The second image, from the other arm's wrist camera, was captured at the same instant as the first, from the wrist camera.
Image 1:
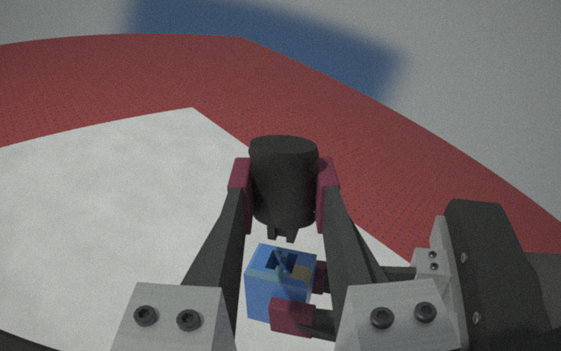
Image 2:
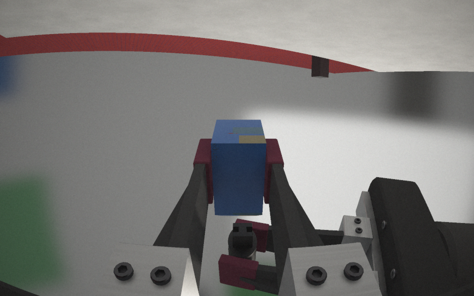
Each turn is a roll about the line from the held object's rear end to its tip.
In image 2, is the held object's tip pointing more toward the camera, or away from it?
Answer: toward
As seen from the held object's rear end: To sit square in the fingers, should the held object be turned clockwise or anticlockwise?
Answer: anticlockwise
